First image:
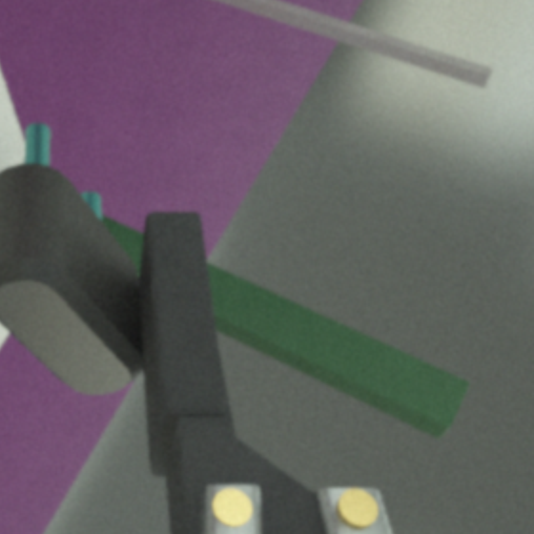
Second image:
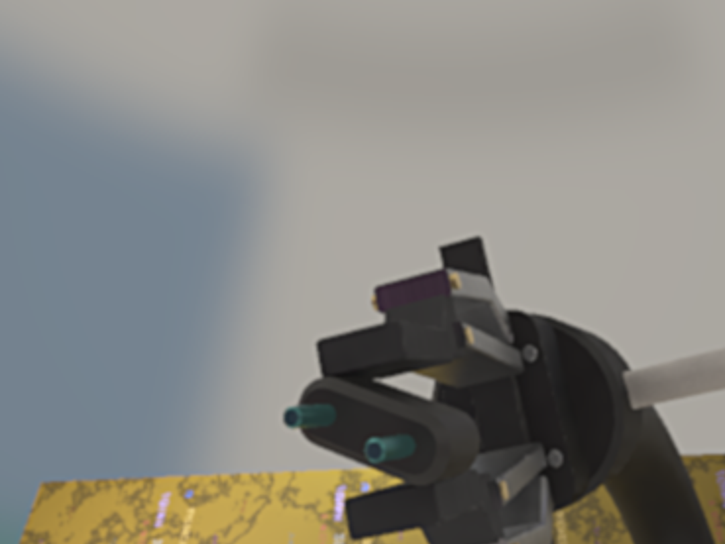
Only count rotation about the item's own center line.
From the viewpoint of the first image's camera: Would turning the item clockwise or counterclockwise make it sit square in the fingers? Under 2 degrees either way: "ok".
clockwise
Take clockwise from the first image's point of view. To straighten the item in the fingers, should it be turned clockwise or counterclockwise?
clockwise
